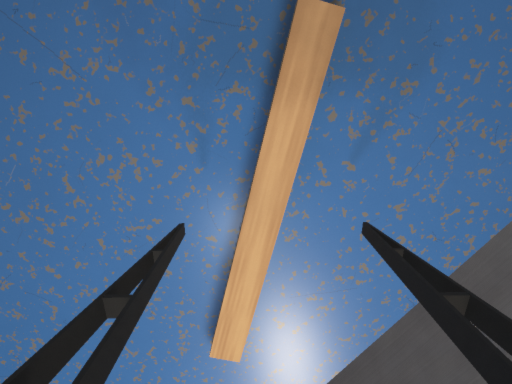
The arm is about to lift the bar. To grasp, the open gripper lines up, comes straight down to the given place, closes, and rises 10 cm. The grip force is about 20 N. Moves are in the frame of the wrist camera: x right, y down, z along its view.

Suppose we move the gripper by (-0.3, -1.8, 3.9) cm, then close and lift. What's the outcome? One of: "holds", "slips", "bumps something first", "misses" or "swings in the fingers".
holds

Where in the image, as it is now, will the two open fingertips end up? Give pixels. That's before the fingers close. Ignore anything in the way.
(196, 195) and (335, 194)

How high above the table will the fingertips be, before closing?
0.9 cm

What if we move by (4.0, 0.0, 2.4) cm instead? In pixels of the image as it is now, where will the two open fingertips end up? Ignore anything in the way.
(257, 223) and (408, 222)
